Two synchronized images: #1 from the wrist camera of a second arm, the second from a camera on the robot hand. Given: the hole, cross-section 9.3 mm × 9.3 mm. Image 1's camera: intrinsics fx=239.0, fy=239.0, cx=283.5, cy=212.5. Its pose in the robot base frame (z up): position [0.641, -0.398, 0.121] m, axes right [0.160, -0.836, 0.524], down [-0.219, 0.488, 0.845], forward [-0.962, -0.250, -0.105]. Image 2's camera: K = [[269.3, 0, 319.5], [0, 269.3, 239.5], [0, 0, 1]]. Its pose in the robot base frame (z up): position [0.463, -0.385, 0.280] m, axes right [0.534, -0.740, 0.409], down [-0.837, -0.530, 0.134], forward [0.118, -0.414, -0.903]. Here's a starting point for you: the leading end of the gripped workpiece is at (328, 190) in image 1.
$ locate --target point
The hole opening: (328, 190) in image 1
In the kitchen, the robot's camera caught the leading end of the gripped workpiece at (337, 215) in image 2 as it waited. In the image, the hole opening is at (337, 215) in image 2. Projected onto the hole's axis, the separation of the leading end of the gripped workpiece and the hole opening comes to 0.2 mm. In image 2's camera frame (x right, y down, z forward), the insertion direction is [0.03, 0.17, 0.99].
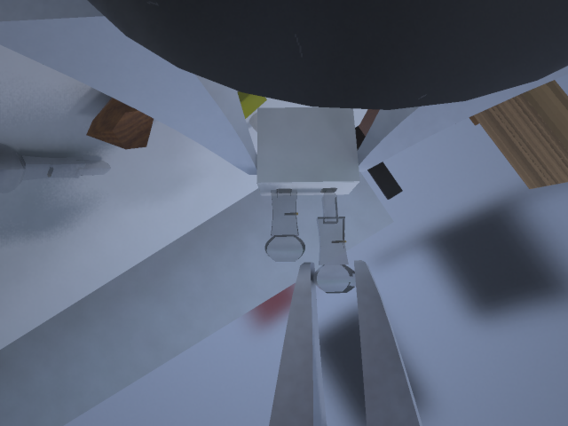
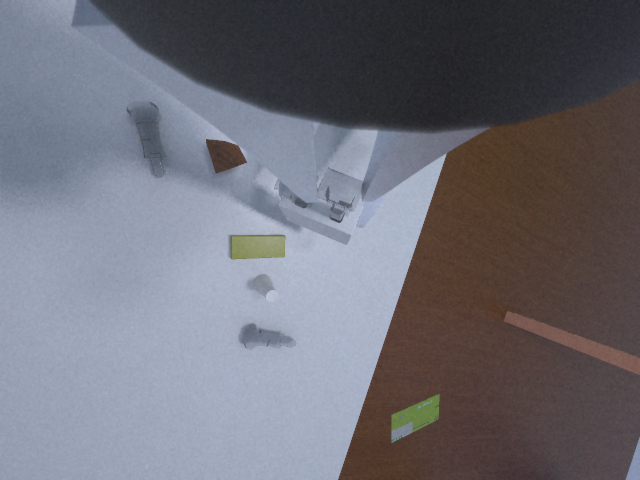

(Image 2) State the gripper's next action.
It's lined up and straight, so guide it straight in.

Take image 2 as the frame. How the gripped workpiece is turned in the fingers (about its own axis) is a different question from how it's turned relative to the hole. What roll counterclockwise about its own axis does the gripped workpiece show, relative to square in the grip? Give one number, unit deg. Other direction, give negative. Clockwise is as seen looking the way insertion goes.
-24.4
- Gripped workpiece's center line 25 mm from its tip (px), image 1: (331, 230)
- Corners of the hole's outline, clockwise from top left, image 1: (322, 188), (337, 187), (334, 192), (320, 192)
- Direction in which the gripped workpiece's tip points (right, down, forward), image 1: [-0.02, -0.97, 0.23]
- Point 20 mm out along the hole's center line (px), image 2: (338, 207)
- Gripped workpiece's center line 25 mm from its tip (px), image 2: (338, 204)
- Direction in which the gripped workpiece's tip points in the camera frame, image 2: [0.03, 0.17, 0.99]
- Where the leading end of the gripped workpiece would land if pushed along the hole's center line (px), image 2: (337, 215)
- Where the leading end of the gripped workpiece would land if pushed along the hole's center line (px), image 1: (328, 190)
